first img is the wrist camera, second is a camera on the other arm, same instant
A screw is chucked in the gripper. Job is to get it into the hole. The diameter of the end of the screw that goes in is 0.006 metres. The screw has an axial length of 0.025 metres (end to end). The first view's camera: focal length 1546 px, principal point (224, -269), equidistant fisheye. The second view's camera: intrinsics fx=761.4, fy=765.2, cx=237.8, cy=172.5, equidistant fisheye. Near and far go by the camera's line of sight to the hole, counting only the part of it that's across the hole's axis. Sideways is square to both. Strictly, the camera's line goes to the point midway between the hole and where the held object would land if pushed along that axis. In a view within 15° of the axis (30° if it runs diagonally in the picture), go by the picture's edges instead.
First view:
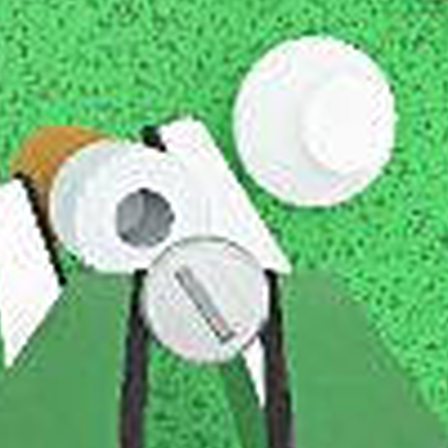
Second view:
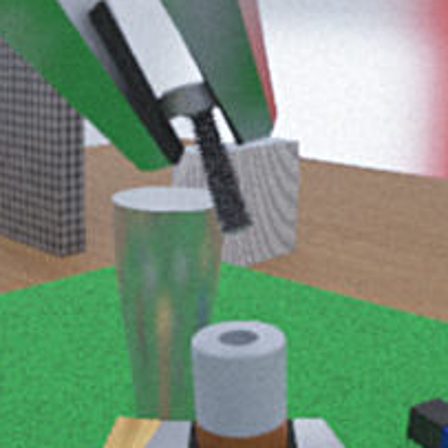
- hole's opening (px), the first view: (143, 219)
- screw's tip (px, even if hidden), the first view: (204, 262)
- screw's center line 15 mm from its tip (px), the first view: (205, 285)
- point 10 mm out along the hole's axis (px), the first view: (166, 230)
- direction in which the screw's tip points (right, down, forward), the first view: [-0.01, 0.19, 0.98]
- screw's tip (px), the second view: (237, 230)
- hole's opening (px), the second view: (238, 337)
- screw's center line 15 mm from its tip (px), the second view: (209, 142)
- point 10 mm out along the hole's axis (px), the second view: (236, 283)
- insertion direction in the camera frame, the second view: [0.04, 0.98, 0.18]
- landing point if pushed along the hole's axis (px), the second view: (242, 343)
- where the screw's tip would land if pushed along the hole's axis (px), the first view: (155, 236)
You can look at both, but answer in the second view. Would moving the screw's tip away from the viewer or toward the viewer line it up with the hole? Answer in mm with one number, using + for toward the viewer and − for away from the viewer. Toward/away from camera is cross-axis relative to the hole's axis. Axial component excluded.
-2
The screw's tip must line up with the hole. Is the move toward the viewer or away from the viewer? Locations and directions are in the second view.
away
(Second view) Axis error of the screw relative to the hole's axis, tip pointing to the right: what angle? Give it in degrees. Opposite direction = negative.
15
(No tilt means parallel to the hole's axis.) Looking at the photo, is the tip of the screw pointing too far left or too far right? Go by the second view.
It's pointing too far right.
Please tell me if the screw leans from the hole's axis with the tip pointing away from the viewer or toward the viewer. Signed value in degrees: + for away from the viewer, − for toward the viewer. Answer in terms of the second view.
-6
